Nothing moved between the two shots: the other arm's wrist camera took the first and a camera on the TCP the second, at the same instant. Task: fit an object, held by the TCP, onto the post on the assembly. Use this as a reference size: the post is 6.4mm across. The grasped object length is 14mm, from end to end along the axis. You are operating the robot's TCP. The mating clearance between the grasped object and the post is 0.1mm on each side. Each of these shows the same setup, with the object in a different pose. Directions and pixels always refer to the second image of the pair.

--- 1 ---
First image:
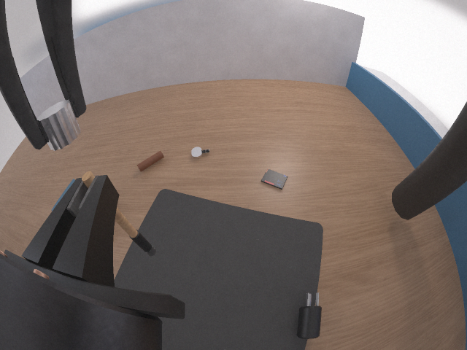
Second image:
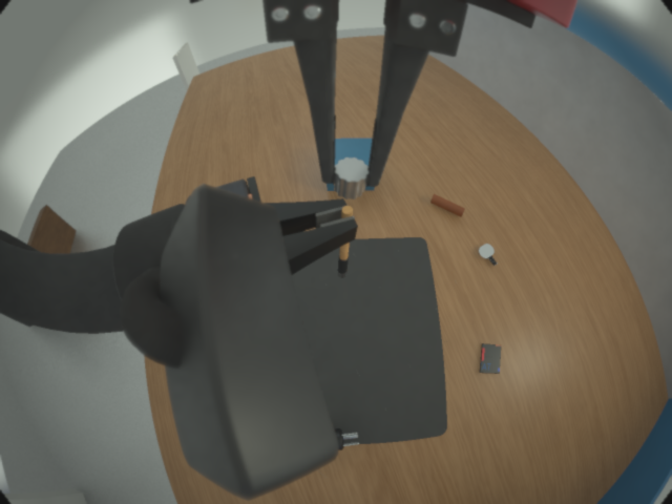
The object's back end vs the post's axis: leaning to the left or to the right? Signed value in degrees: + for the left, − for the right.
-2.2
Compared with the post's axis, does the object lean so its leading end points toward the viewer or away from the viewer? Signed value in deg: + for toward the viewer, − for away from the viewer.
-5.3
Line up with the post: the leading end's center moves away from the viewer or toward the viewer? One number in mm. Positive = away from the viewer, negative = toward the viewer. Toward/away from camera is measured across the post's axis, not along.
3.7
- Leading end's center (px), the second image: (349, 187)
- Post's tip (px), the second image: (347, 209)
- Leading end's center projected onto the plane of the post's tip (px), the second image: (347, 214)
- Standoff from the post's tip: 23.1 mm

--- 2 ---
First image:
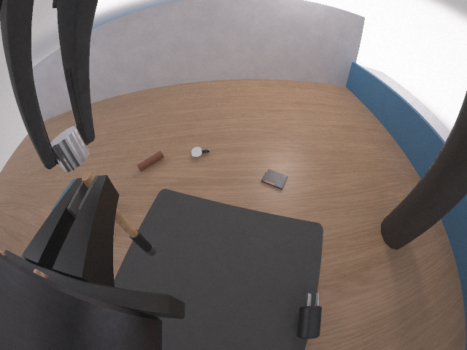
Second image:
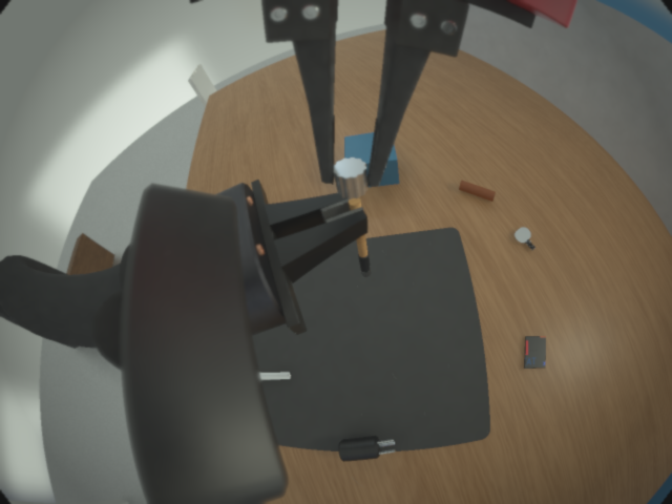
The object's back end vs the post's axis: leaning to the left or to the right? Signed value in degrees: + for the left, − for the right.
-1.4
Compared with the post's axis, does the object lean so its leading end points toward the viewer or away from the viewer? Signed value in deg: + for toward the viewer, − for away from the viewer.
3.1
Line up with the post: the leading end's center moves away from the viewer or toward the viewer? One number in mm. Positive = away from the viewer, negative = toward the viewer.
0.1
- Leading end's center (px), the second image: (352, 188)
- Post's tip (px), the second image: (354, 201)
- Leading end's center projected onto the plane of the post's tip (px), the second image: (354, 201)
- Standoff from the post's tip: 9.9 mm

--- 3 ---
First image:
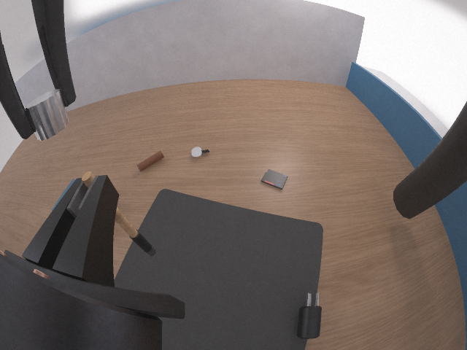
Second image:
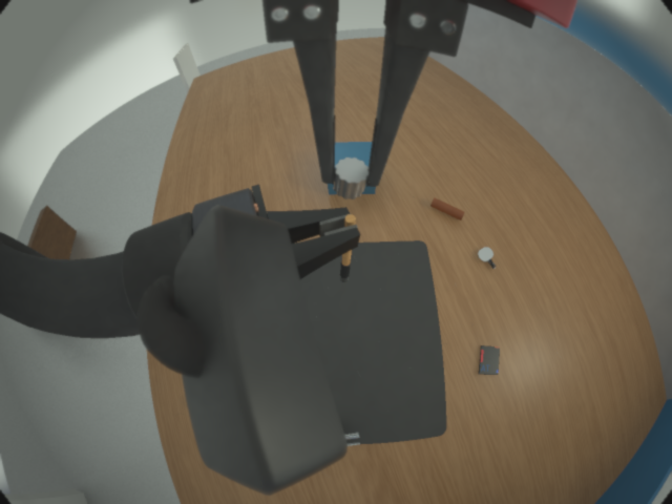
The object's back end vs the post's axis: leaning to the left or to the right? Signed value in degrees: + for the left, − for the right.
-4.7
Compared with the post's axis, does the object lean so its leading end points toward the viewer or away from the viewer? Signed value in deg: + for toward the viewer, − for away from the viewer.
-7.5
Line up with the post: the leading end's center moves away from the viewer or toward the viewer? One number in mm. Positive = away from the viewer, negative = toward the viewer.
2.4
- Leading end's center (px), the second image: (348, 186)
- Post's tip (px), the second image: (350, 218)
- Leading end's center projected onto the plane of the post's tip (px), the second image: (345, 221)
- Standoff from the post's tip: 29.7 mm

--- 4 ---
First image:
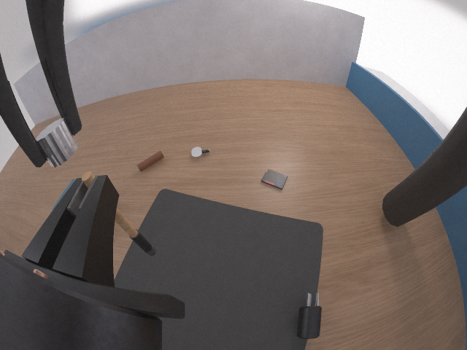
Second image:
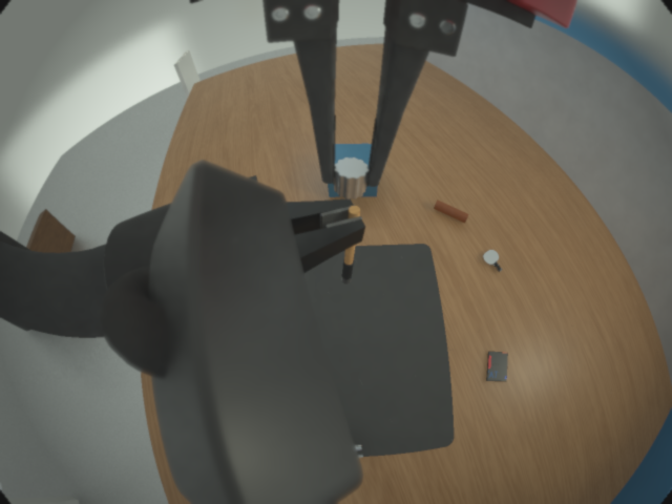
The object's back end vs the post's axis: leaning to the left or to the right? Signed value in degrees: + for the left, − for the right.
0.0
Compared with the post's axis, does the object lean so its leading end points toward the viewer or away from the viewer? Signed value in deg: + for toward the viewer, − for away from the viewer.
0.0
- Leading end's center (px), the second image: (349, 188)
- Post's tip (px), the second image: (354, 209)
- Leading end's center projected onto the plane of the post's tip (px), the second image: (348, 209)
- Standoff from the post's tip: 16.5 mm

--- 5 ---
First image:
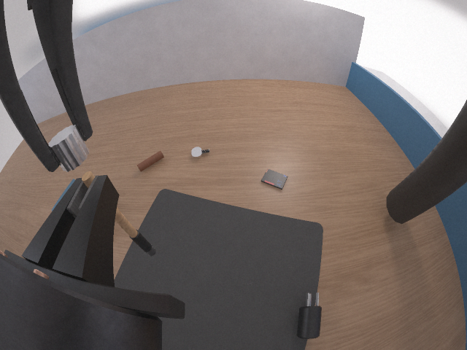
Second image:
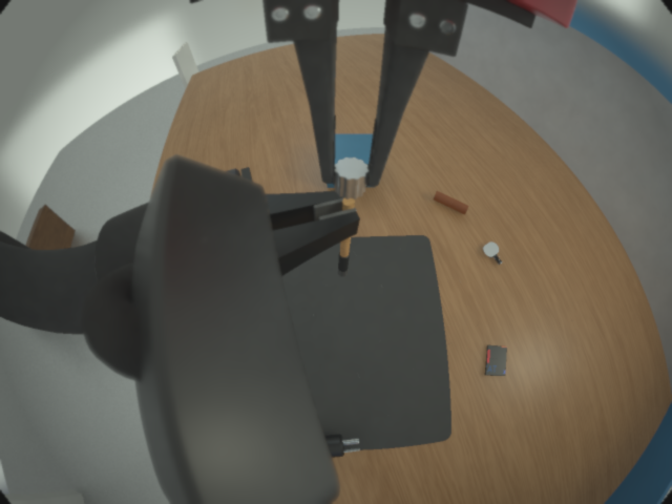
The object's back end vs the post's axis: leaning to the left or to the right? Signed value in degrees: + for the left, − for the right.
0.0
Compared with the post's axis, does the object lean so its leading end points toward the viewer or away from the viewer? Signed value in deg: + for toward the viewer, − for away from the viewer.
0.0
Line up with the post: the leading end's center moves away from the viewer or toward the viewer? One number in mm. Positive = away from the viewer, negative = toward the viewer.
0.0
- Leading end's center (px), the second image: (349, 187)
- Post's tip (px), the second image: (348, 201)
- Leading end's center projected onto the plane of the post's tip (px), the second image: (348, 201)
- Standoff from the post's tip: 10.5 mm
